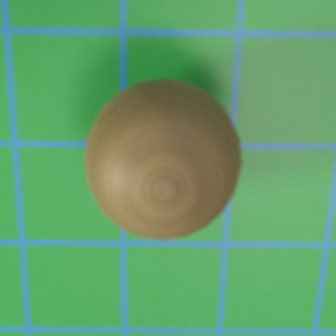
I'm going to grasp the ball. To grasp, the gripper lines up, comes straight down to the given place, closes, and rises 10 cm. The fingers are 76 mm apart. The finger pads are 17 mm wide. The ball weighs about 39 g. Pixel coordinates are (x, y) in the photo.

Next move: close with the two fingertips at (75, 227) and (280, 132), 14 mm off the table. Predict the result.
It's held firmly, and lifts cleanly.
